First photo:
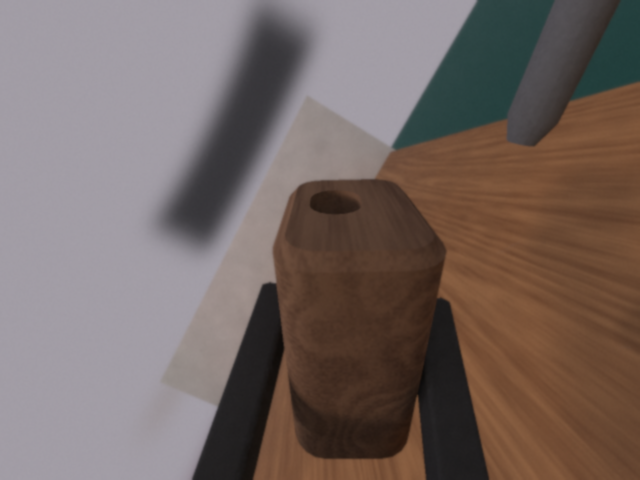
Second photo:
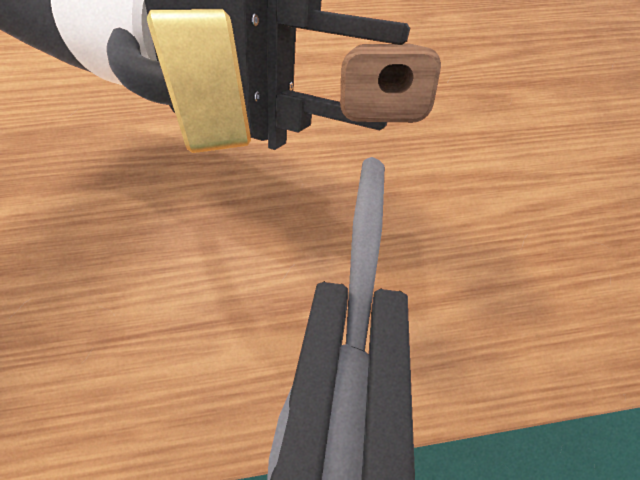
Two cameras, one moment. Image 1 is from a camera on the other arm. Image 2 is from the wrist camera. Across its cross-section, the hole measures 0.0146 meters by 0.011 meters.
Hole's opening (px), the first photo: [335, 201]
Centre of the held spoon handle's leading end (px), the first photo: [520, 142]
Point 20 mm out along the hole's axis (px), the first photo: [335, 97]
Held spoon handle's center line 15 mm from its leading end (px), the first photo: [568, 38]
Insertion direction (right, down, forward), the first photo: [0.03, 0.88, 0.47]
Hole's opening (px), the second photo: [395, 79]
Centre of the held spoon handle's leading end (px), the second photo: [373, 162]
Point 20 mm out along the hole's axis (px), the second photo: [399, 86]
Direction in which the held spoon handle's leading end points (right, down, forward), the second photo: [0.17, -0.69, 0.71]
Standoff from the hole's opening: 12.3 mm
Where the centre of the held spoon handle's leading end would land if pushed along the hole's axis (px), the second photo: [373, 153]
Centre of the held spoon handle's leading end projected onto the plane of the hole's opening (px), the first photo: [501, 208]

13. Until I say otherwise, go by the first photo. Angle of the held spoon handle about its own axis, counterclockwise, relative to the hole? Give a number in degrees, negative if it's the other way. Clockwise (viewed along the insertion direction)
-24.1

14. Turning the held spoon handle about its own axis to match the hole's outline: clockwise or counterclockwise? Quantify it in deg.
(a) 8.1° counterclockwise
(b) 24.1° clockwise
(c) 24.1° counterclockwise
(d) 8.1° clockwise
c

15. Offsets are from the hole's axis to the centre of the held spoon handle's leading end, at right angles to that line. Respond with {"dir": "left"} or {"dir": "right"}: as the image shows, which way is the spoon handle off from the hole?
{"dir": "right"}

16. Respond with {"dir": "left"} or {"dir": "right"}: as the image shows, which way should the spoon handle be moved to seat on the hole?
{"dir": "left"}

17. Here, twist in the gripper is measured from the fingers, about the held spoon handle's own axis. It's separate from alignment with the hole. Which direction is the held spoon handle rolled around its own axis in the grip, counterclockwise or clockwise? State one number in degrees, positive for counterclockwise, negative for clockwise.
-24.1

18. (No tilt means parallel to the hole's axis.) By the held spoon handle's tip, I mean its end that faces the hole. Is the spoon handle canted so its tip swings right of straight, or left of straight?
Left

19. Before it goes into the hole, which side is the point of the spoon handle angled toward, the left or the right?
It's angled toward the left.

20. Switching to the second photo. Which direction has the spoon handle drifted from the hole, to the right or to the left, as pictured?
It has drifted to the left.

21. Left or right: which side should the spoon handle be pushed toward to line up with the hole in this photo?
right
